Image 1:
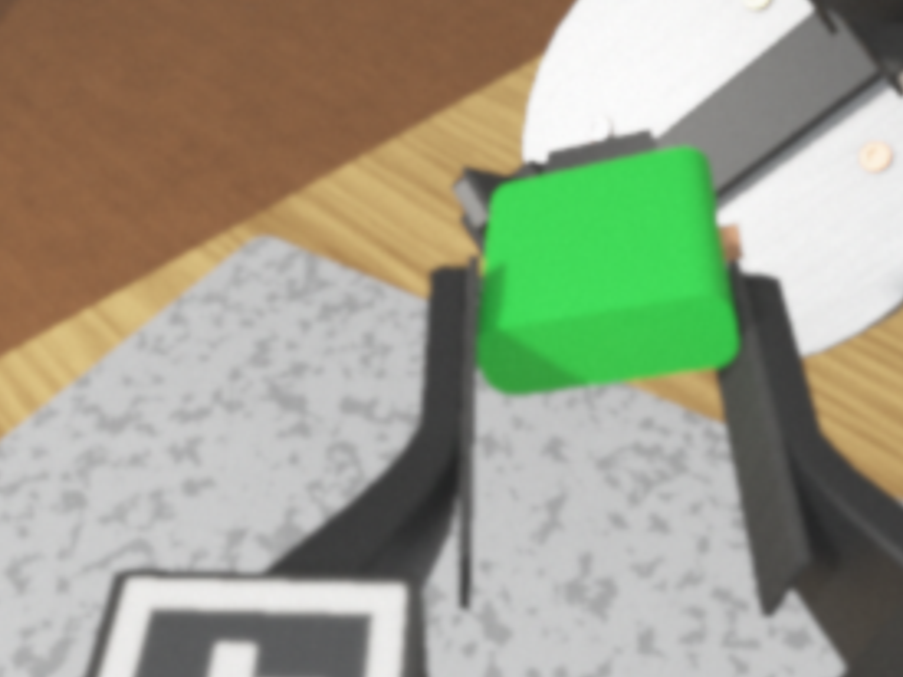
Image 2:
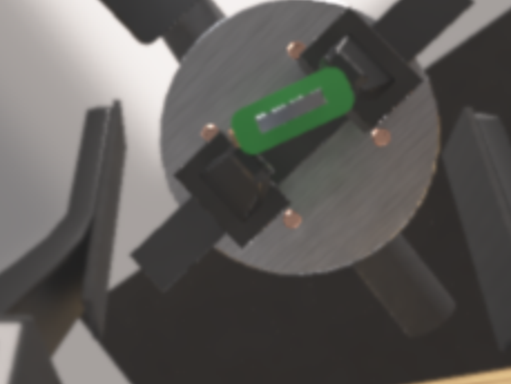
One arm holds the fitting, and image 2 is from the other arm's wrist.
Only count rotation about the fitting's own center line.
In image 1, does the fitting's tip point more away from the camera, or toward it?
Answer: away
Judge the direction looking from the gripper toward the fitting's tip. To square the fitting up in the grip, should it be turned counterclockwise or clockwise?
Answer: clockwise
